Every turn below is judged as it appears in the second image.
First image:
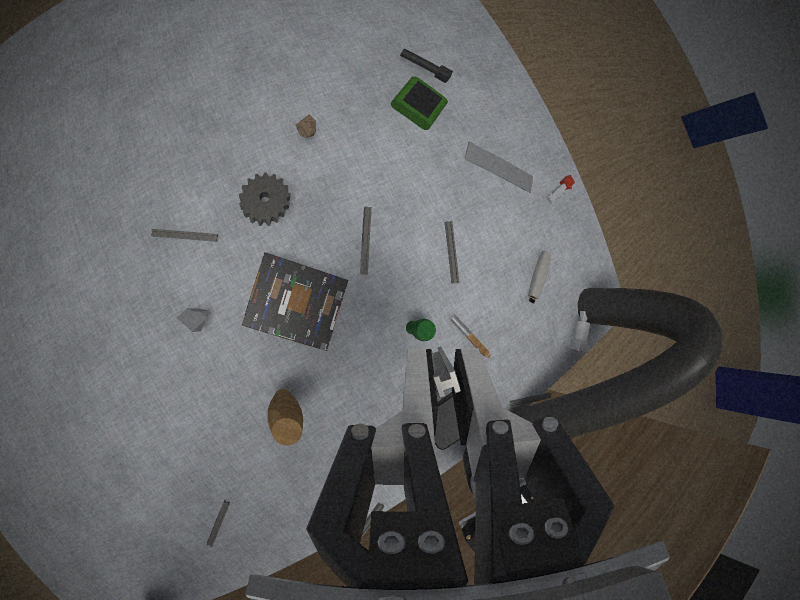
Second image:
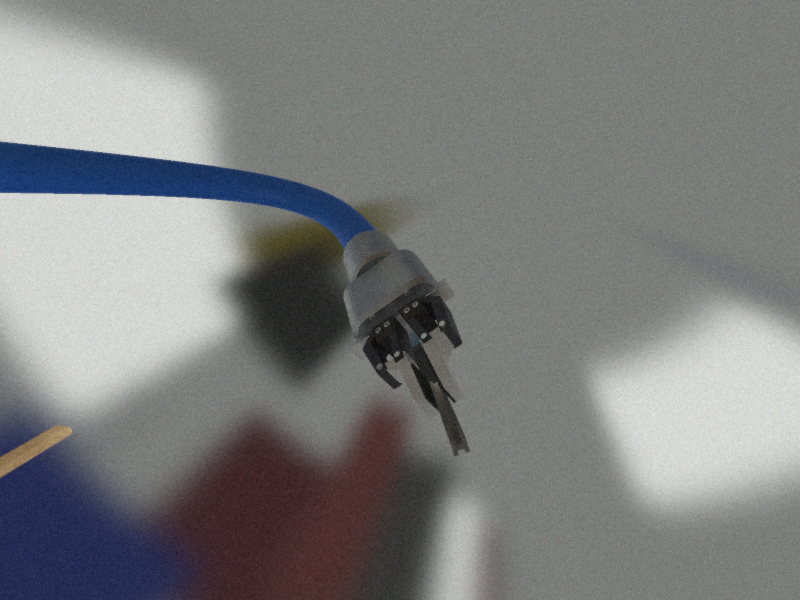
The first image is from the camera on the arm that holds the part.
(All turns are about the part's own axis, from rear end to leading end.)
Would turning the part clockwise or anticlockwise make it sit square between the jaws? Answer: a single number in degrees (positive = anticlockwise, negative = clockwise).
18
